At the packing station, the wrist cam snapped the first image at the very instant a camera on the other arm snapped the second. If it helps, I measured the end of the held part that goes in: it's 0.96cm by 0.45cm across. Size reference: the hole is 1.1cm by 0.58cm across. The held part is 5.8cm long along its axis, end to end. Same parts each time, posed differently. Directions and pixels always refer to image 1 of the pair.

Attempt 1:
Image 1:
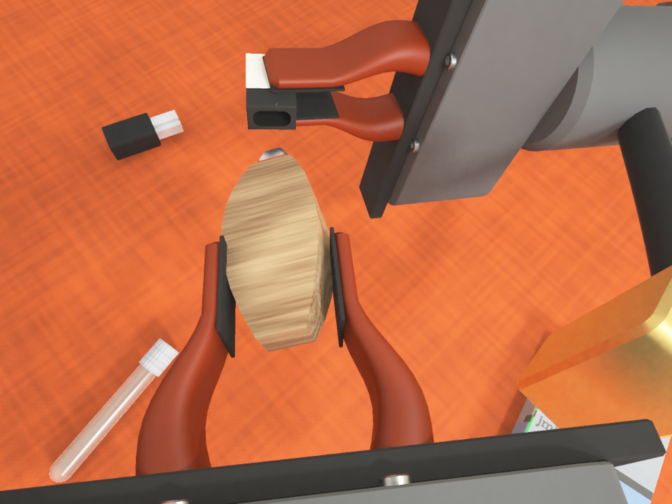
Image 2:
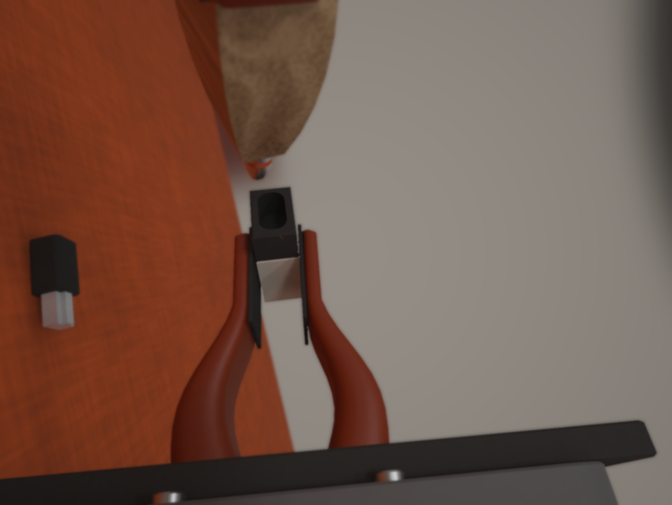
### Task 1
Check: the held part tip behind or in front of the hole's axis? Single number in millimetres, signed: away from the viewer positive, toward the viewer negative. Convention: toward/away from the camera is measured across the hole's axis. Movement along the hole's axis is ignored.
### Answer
2.2

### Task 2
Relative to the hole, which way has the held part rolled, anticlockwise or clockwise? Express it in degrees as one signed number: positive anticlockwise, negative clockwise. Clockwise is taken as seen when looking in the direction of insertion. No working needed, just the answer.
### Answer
19.0
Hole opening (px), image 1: [271, 118]
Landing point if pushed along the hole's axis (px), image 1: [272, 124]

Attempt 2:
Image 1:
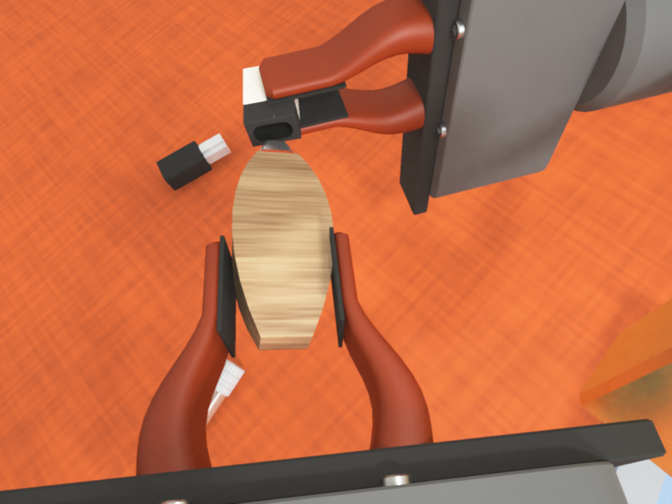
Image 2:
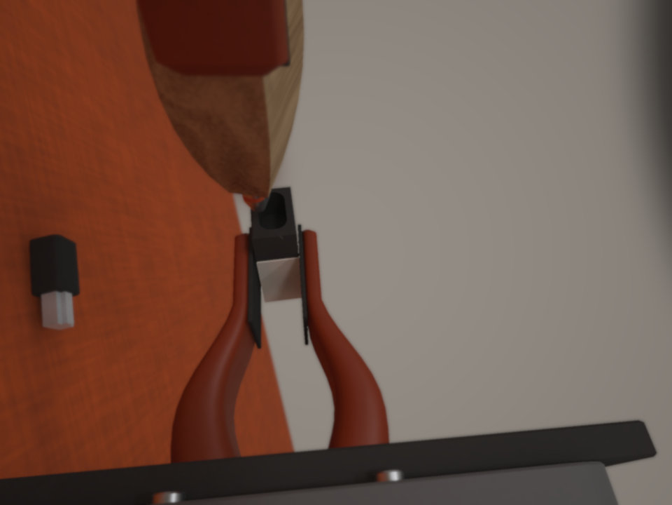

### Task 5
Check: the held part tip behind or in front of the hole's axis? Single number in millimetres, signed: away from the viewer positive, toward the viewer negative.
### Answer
1.9

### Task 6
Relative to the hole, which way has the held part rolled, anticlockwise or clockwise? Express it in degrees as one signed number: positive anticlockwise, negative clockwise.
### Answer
-19.2
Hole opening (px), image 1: [273, 131]
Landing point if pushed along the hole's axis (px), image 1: [275, 136]

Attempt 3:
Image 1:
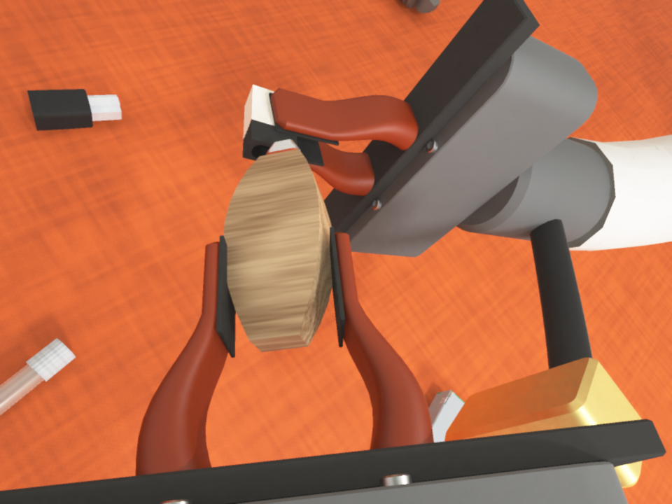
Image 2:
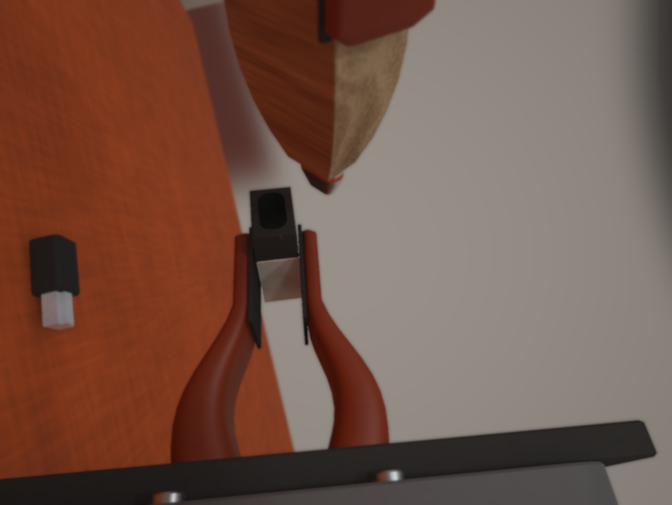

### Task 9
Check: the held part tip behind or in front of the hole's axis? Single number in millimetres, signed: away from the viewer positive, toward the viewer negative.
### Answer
-10.0

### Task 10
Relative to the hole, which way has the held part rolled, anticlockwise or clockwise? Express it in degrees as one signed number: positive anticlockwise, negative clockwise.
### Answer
38.0
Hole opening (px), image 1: [269, 154]
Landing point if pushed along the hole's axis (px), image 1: [283, 129]

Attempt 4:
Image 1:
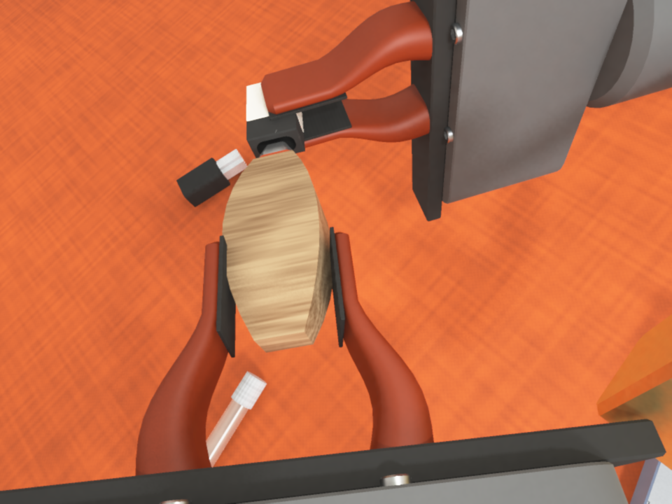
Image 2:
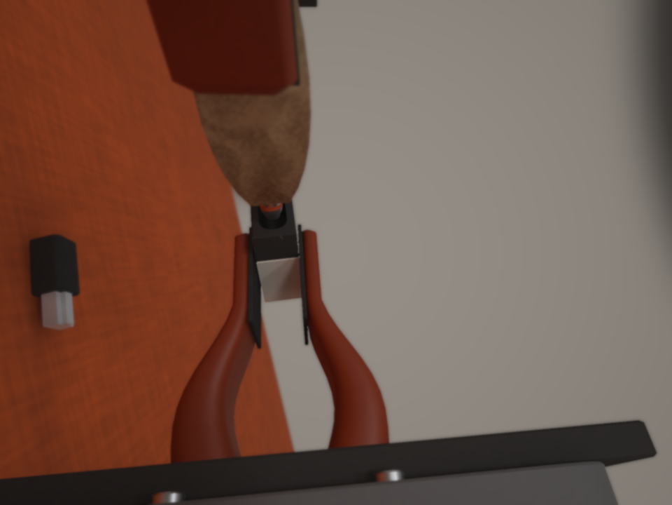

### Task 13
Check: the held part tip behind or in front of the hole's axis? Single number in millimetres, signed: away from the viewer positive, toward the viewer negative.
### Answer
-0.1

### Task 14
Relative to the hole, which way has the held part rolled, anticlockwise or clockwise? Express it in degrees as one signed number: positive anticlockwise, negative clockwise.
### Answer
0.0
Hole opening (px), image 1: [276, 146]
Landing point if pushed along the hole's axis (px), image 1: [276, 146]
